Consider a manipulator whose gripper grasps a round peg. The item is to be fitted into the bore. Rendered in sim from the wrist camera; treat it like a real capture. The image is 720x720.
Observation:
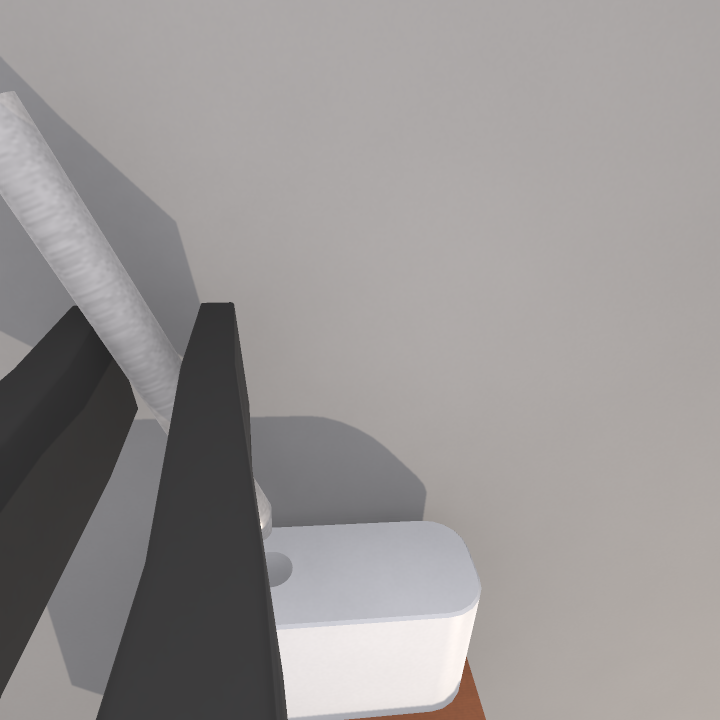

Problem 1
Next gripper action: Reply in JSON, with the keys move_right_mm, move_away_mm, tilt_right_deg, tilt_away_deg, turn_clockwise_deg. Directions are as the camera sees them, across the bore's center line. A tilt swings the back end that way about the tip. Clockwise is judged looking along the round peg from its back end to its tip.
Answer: {"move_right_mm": 1.2, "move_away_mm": -2.4, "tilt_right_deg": 23, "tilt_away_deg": -1, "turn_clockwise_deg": 0}
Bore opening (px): (270, 568)
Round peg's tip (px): (262, 533)
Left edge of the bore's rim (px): (247, 571)
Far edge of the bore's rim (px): (269, 551)
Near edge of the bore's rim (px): (271, 587)
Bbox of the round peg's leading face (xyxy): [253, 524, 272, 541]
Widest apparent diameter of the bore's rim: 45 px
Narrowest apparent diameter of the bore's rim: 35 px
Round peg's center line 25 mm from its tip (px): (197, 433)
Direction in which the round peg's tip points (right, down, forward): [0.34, 0.81, 0.48]
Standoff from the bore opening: 6.9 mm
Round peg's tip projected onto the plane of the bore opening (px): (263, 559)
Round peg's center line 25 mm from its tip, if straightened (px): (258, 421)
